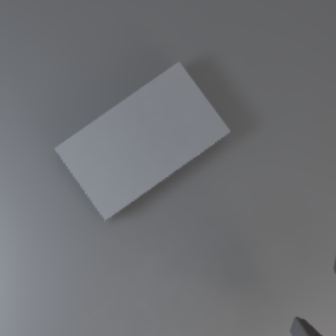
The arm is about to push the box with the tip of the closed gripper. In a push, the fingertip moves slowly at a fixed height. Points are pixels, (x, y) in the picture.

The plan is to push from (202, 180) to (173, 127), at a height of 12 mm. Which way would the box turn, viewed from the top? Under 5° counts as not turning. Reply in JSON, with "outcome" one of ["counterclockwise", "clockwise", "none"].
{"outcome": "counterclockwise"}

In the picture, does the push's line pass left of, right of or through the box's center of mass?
Right of it

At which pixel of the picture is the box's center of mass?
(141, 142)

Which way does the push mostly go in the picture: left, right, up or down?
up
